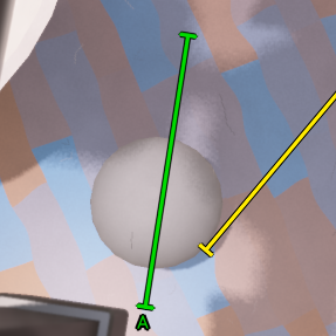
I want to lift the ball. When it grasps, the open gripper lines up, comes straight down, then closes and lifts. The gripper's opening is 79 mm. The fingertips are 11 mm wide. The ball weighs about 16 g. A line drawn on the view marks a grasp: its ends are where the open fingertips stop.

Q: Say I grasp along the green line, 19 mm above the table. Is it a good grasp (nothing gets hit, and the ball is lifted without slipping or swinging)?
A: Yes.
